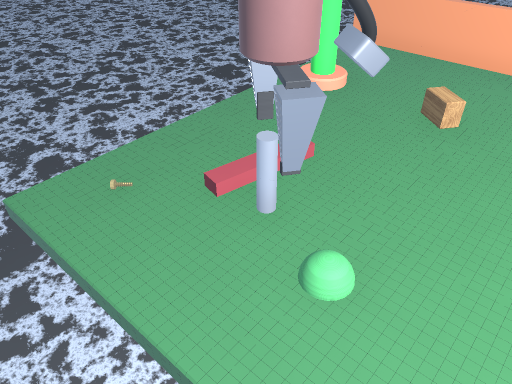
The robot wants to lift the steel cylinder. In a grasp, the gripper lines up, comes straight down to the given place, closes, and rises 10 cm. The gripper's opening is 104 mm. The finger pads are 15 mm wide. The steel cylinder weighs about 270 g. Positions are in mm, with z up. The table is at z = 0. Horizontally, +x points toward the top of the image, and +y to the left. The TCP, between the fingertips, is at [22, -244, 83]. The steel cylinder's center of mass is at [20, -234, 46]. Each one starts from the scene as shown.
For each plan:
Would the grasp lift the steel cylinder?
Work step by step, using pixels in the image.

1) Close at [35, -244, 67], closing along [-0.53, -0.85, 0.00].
Open fingertips: [235, 137] and [319, 163]
Their height above the table: 67 mm
Way in: clear.
The fingers overlap it by 25 mm from their tips.
They meet a corner or a slope.
That's too steep for friction to hold.
Answer: No.

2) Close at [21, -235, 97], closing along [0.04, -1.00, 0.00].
Open fingertips: [215, 132] and [320, 130]
Their height above the table: 97 mm
Way in: clear.
Between the pads: nothing. They close 5 mm short of it.
Answer: No.

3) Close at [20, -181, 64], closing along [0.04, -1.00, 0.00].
Open fingertips: [165, 161] and [265, 158]
Their height above the table: 64 mm
Way in: a finger hits the steel cylinder at [266, 131].
Answer: No.
